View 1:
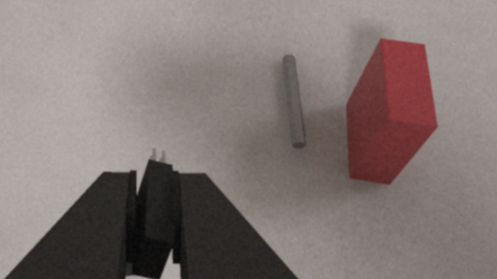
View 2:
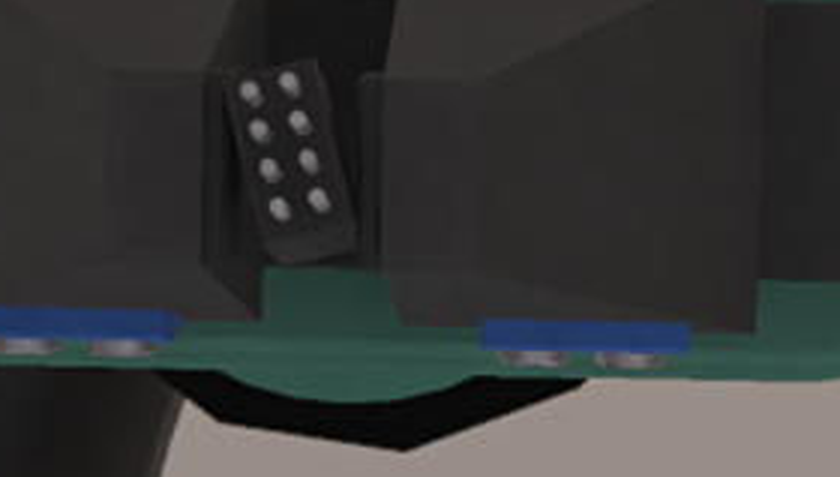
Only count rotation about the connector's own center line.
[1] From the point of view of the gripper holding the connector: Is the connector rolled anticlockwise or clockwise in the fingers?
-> Clockwise
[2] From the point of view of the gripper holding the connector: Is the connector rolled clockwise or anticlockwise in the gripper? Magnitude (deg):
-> Clockwise, 15°
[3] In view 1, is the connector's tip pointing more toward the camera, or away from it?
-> Away
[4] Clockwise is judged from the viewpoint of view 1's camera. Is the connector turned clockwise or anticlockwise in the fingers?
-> Clockwise
